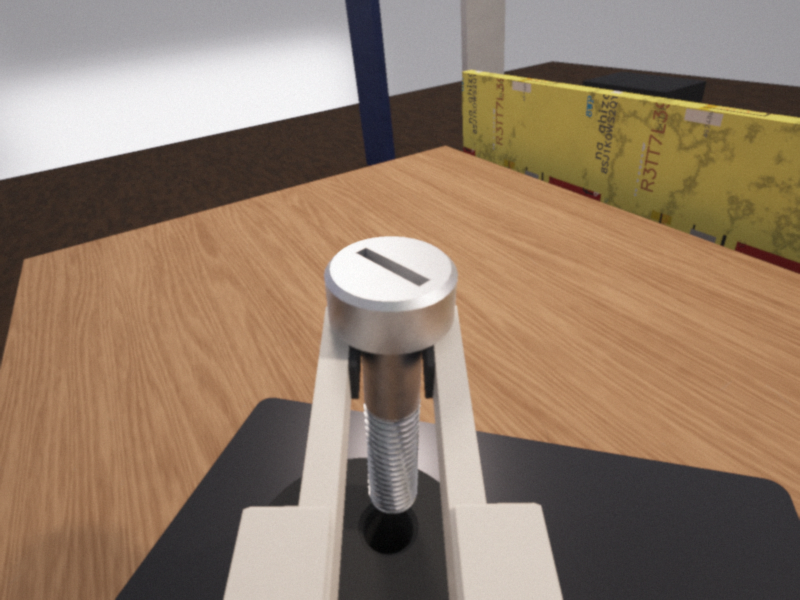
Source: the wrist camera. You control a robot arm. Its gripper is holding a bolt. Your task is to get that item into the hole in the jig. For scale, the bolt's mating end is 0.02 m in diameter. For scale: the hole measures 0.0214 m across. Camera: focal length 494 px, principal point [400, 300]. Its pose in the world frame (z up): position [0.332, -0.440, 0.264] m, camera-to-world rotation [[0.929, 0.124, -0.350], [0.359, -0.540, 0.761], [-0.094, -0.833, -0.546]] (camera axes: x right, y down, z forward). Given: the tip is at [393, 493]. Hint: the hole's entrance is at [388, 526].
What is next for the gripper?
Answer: Tilt the bolt's tail end 3 deg closer to the camera, pivoting on its tip. Shift the bolt 2 mm left and 7 mm closer to the camera. Then slide it straight in.
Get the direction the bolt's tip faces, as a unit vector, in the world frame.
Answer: [-0.11, 0.00, -0.99]
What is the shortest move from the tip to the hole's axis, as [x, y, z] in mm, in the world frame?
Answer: [0.7, -7.5, -0.4]
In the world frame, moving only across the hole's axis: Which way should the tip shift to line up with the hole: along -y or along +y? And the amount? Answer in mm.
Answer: -y, 7 mm
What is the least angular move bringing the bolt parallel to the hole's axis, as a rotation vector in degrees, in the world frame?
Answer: [2, 1, 0]
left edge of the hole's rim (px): [362, 527]
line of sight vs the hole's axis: 27 deg
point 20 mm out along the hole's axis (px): [387, 500]
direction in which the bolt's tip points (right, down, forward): [0.00, 0.81, 0.58]
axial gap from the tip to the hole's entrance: 13 mm
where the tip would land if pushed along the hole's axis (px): [393, 509]
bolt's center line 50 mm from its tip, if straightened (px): [392, 415]
